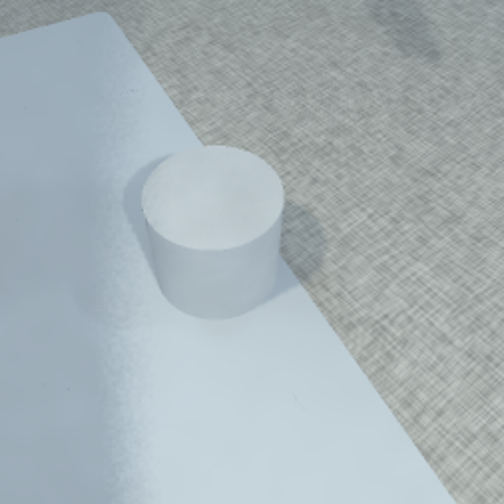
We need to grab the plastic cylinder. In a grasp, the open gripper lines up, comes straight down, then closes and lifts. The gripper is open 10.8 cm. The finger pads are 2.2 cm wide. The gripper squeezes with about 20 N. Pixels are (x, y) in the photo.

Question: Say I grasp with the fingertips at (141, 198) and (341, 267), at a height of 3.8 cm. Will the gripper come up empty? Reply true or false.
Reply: false
